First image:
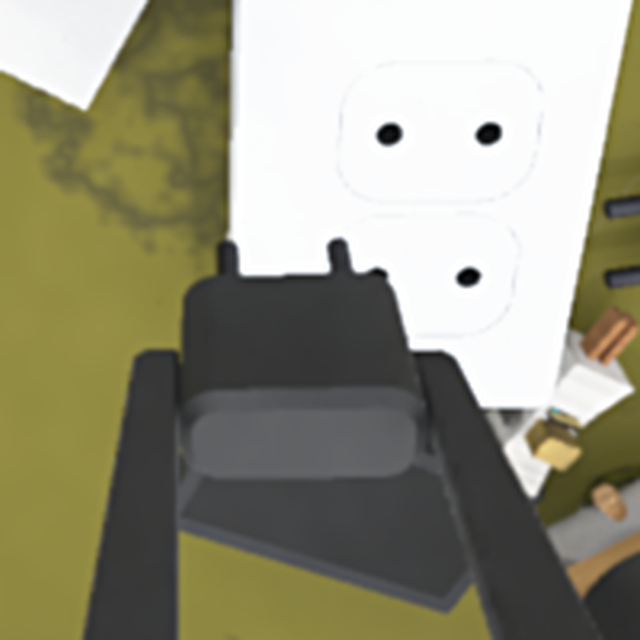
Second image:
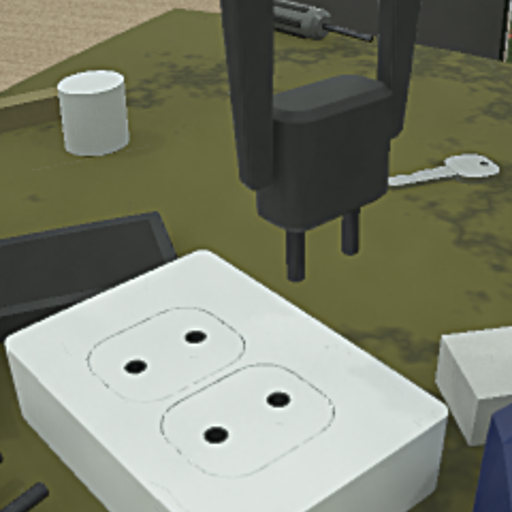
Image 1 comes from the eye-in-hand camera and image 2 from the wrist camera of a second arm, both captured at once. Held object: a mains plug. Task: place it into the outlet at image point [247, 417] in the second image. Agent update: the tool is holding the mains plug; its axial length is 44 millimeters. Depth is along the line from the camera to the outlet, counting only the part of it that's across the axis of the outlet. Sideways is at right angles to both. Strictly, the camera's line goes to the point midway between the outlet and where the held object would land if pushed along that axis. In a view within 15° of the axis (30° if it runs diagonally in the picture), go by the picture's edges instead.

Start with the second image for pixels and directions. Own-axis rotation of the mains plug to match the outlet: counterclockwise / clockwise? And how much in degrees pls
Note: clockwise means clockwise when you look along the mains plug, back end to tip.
3° clockwise
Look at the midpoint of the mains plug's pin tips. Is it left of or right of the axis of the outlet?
Right
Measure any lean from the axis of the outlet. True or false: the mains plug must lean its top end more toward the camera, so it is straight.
True
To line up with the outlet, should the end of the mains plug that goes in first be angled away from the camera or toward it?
away
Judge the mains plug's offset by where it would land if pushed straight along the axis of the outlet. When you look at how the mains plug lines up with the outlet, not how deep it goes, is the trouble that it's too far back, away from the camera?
Yes
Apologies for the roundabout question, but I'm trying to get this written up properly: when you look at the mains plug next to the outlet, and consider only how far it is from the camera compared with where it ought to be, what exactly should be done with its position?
Move it closer to the camera
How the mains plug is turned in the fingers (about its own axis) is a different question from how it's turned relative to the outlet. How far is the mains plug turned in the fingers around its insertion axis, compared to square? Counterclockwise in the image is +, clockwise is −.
3°
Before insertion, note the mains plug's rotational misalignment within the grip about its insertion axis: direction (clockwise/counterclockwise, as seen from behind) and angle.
Counterclockwise, 3°
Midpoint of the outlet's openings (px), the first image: (439, 134)
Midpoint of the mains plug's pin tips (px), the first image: (282, 246)
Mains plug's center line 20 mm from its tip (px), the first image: (290, 323)
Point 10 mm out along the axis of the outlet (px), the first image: (452, 159)
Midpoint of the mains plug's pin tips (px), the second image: (323, 265)
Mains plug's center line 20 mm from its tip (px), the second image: (324, 190)
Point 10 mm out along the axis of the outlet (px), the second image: (246, 384)
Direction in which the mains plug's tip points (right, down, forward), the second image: [0.01, 0.80, 0.59]
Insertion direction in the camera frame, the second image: [-0.01, 0.77, 0.64]
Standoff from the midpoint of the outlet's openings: 24 mm
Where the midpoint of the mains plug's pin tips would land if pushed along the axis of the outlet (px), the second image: (321, 344)
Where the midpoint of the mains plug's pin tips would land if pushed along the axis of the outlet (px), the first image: (270, 176)
